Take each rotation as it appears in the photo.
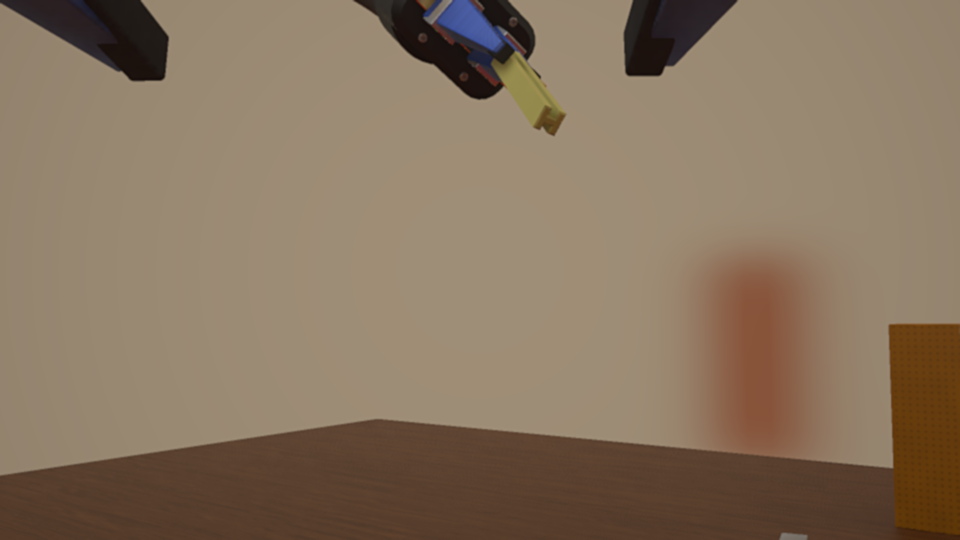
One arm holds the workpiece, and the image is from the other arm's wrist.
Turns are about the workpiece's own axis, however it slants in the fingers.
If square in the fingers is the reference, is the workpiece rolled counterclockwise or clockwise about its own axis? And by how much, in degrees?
Counterclockwise, 19 deg

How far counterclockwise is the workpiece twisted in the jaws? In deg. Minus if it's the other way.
19
